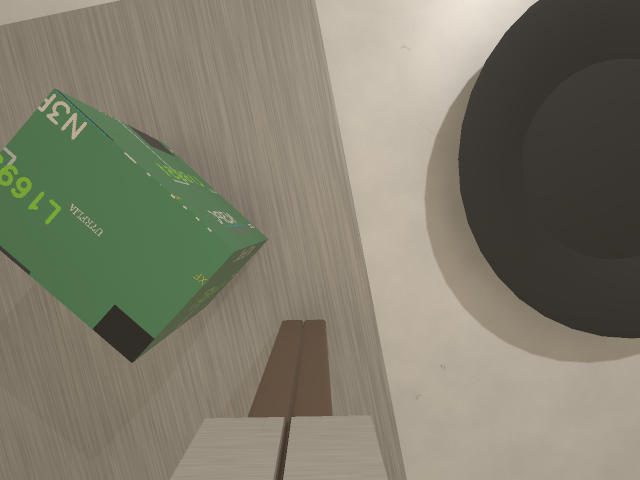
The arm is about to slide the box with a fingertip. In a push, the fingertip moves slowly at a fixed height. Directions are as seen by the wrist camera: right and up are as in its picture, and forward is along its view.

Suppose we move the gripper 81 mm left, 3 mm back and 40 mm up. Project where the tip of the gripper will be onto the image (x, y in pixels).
(168, 269)

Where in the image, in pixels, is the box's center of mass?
(151, 228)

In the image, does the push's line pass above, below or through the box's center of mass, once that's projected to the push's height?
Below it

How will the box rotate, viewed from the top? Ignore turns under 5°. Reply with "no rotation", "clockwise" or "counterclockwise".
clockwise

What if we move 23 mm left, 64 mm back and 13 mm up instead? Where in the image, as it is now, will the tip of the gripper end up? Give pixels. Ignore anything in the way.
(234, 359)

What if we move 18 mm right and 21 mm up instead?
(332, 300)

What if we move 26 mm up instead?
(304, 293)

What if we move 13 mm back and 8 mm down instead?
(302, 357)
